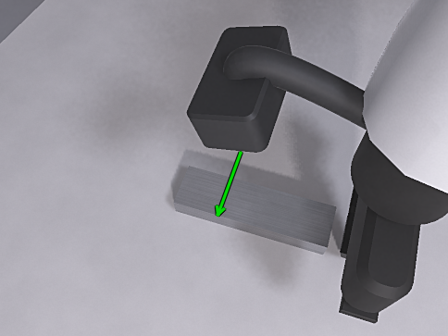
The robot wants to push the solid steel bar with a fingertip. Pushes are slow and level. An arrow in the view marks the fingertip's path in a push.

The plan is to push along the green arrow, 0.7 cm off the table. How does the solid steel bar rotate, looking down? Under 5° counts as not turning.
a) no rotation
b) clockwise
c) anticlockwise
c
